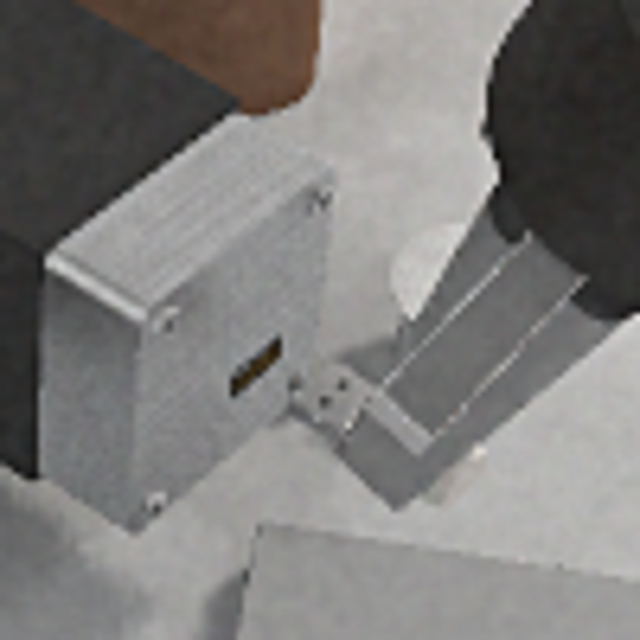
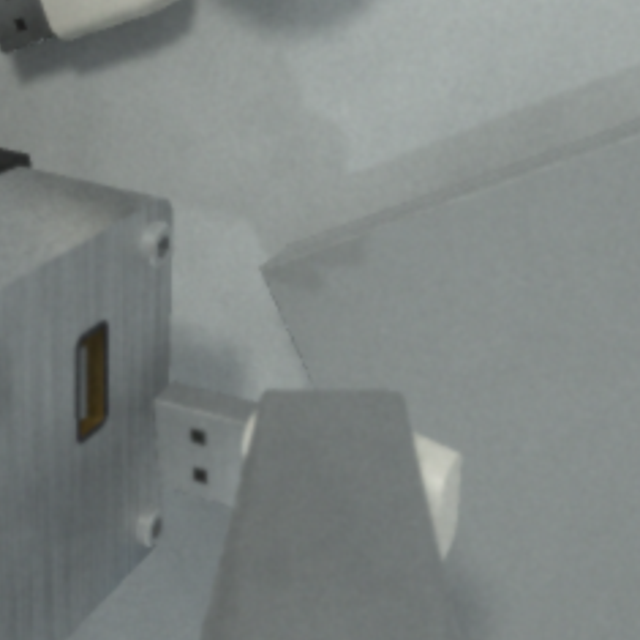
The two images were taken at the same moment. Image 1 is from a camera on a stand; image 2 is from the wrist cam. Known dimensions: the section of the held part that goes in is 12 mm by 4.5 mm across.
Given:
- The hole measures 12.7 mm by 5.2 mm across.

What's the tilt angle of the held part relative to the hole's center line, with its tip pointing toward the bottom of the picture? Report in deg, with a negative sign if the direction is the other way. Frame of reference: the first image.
1
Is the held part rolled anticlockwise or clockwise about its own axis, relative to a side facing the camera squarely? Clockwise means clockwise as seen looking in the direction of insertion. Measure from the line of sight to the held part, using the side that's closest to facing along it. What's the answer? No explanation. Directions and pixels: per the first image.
Clockwise
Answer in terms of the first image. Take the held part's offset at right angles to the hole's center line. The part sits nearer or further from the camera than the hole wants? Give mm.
Nearer, 4.2 mm.
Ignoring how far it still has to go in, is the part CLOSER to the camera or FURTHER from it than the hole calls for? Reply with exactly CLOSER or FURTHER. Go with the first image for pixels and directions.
CLOSER
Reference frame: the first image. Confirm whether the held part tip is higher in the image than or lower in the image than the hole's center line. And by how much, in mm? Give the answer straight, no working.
Higher, 2.1 mm
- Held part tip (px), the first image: [309, 386]
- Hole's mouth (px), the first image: [255, 367]
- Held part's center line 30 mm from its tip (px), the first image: [446, 468]
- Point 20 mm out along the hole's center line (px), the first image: [342, 421]
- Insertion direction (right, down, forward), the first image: [-0.79, -0.47, 0.40]
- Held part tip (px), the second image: [164, 433]
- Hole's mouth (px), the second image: [92, 382]
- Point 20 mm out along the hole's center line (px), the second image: [239, 424]
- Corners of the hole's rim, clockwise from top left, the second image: [79, 343], [104, 326], [104, 418], [80, 437]
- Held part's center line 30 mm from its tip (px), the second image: [410, 499]
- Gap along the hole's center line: 12.7 mm
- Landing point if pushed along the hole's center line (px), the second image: [71, 406]
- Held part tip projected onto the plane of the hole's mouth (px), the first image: [253, 352]
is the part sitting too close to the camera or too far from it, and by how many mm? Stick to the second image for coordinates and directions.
too close to the camera, 3.2 mm
